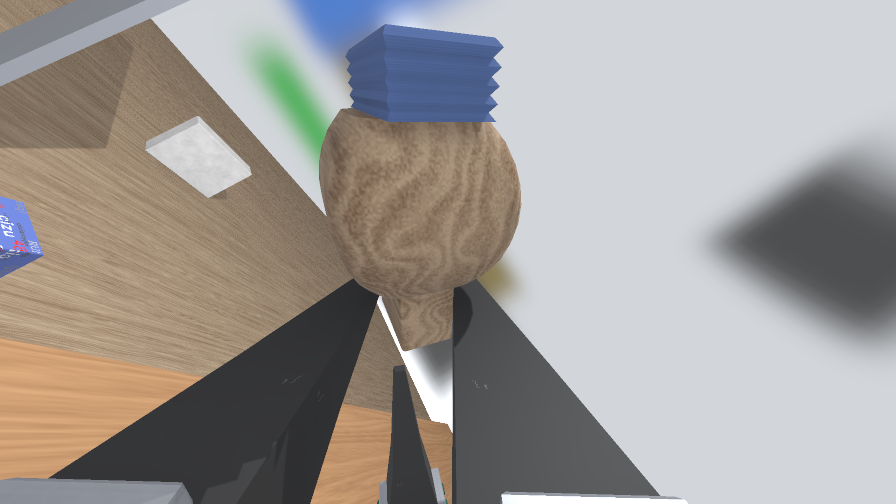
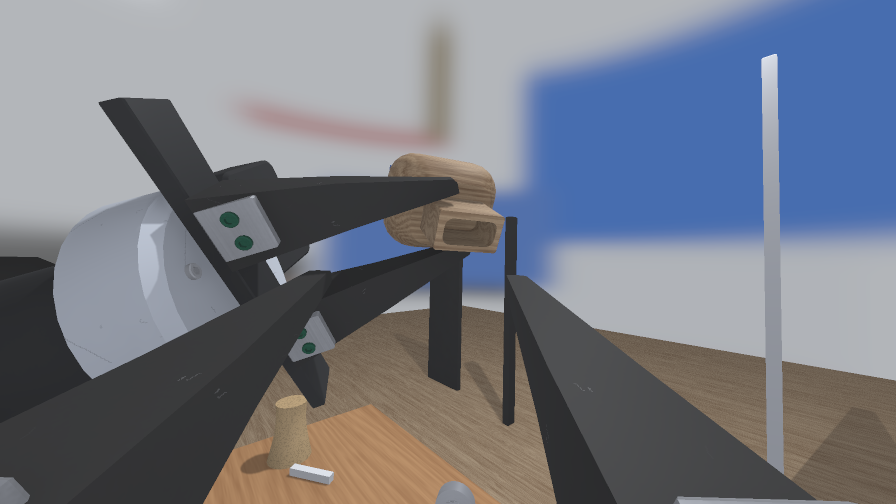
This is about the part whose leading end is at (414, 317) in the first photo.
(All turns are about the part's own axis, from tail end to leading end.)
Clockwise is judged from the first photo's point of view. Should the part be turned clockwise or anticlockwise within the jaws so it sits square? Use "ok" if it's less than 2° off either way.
clockwise
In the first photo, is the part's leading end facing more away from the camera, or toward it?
away
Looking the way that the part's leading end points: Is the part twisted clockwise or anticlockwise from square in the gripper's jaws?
anticlockwise
